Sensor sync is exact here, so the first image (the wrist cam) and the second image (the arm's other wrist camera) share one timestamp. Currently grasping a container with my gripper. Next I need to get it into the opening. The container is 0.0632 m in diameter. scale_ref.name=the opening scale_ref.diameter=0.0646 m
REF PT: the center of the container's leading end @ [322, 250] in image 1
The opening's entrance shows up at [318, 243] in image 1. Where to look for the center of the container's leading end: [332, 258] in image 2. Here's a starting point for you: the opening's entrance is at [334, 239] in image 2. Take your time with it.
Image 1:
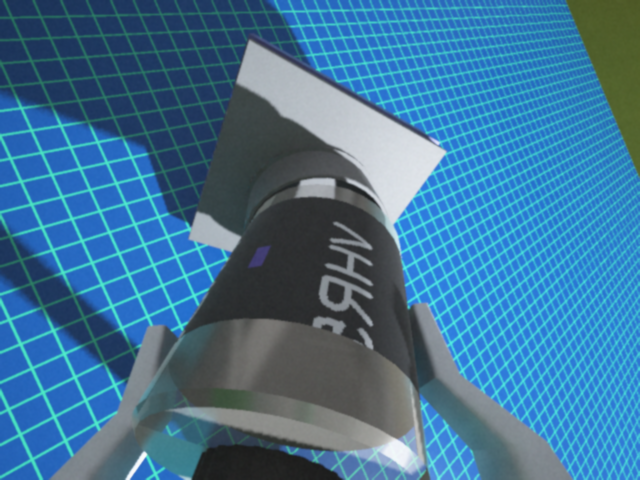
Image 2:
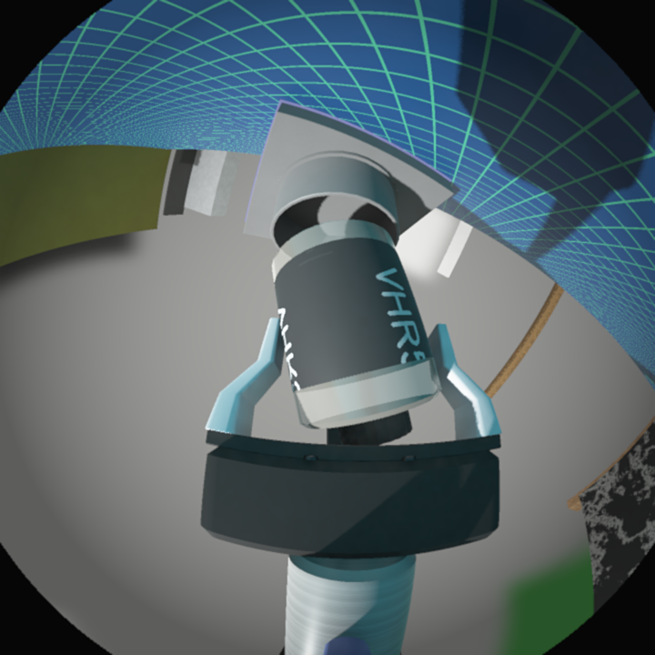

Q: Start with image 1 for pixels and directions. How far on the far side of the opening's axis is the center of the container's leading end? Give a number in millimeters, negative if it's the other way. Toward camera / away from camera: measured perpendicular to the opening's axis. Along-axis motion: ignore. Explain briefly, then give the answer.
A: Image 1: leading end at [322, 250], opening at [318, 243]
Image 2: leading end at [332, 258], opening at [334, 239]
Let g be the gap along the axis, d the offset away from image 1's camera, and s the offset to the right in image 1
s ≈ 1.3 mm
In image 1 it looks 3.2 mm out along the axis: 0.6 g + 0.8 d - 0.01 s = 3.2
In image 2 it looks 9.8 mm out along the axis: 0.81 g - 0.58 d + 0.12 s = 9.8
Solving: g = 9.6 mm, d = -3.2 mm
=> -3.2
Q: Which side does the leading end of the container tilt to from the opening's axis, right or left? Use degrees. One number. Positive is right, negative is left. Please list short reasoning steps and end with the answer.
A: Leading end at [322, 250]
50 mm back along its center line: [299, 357]
If it were straight, that would be at [344, 357]
The difference has a component of 44.5 px left
At about 3.49 px/mm, that's 44.5 / 3.49 = 12.8 mm
Its back end leans asin(12.8 / 50) = 15° that way, so its leading end points right
=> 15
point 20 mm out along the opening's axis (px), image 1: [324, 273]
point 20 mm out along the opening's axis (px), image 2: [333, 272]
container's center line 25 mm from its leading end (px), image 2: [344, 301]
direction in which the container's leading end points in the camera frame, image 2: [-0.21, -0.94, 0.28]
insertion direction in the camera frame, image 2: [0.04, -0.96, 0.26]
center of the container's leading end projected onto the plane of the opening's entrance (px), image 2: [333, 243]
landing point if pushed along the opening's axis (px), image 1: [320, 237]
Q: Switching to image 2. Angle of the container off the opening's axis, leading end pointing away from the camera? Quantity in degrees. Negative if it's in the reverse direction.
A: 1
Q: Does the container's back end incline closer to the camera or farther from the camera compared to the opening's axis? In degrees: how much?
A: 1° closer
